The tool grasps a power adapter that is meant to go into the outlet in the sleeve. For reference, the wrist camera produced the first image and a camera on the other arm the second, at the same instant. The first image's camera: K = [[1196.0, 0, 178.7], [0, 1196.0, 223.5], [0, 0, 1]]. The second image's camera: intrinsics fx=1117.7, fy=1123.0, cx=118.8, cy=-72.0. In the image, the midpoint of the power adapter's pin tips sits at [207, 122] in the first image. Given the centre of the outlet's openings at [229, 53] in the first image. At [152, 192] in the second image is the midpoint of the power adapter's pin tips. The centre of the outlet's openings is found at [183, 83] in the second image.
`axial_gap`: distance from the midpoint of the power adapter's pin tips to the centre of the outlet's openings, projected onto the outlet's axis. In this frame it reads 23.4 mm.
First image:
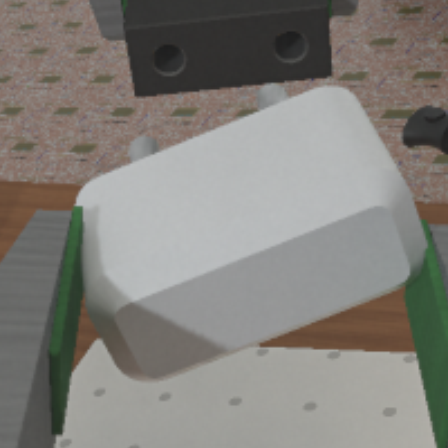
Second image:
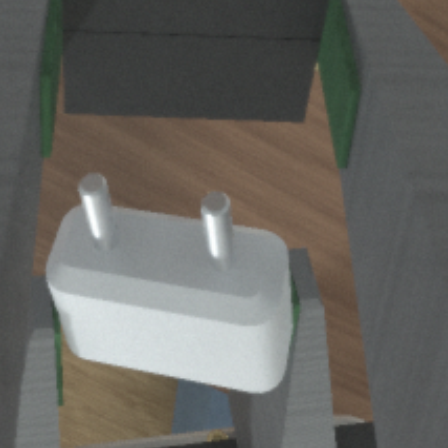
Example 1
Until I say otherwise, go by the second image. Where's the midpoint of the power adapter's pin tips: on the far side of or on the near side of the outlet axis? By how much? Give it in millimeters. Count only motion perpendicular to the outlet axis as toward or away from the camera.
Near side, 1.5 mm

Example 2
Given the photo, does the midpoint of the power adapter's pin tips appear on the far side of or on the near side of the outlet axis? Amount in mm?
Near side, 1.5 mm

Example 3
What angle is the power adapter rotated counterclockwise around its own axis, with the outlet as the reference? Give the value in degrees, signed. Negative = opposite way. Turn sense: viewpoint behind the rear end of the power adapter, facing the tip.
+14

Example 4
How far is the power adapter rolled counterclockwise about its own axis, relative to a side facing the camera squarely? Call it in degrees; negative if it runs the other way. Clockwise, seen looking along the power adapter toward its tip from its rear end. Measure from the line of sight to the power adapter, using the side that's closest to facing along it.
+23

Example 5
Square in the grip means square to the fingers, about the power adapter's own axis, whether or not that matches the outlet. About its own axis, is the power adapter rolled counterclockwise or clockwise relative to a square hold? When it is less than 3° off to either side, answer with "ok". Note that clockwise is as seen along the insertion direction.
Counterclockwise

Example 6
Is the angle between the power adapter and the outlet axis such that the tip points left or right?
Left

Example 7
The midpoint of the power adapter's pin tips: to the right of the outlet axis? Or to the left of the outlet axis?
Left

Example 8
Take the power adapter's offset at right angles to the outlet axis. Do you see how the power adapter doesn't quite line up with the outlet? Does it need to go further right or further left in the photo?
It needs to go further right.
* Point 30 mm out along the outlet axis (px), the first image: [231, 152]
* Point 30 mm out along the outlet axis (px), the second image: [171, 210]
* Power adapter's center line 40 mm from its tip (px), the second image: [179, 332]
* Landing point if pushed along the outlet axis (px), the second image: [159, 90]
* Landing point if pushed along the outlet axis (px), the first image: [207, 47]
